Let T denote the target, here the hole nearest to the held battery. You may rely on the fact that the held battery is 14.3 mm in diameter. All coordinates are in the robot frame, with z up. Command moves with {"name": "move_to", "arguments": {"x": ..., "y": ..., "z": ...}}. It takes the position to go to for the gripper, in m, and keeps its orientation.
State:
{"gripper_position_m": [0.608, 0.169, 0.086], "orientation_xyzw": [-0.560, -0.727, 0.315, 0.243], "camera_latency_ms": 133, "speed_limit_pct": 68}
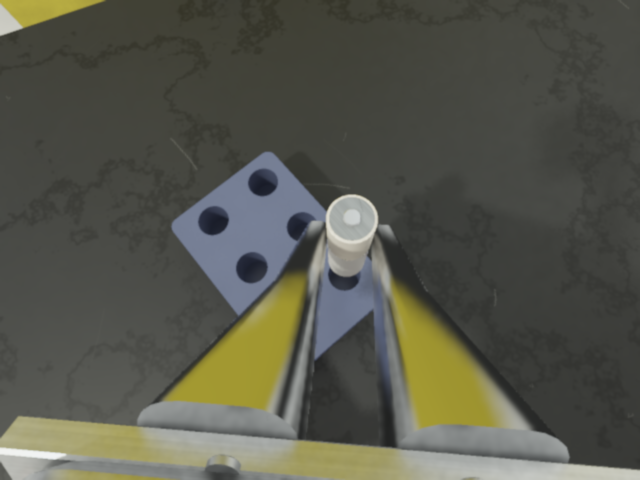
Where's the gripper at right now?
[0.608, 0.169, 0.086]
